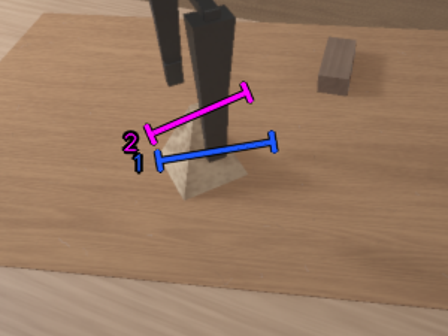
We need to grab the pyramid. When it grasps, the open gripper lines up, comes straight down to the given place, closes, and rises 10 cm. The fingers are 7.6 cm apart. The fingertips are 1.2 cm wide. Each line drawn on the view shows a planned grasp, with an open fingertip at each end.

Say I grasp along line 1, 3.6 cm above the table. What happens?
The fingers miss it, and close on air.
